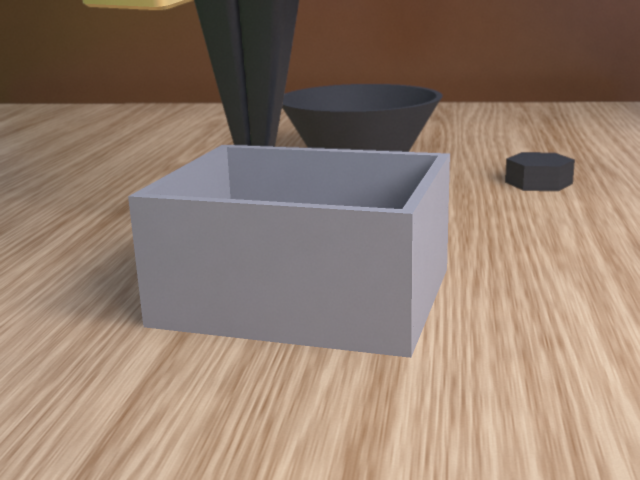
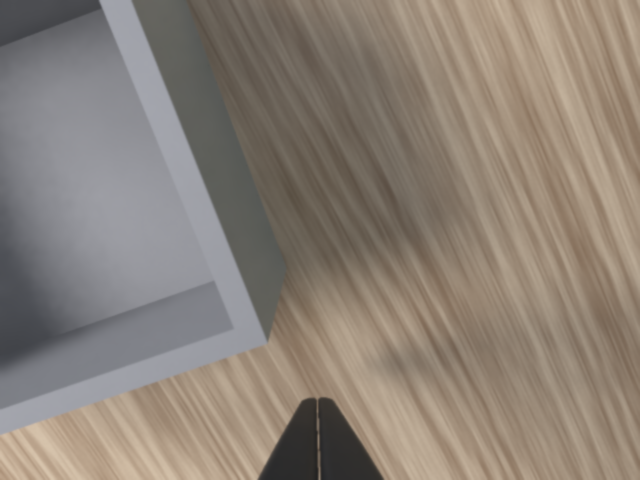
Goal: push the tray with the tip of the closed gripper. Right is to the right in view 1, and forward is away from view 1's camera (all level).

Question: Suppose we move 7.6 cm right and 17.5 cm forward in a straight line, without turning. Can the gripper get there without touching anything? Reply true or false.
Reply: false
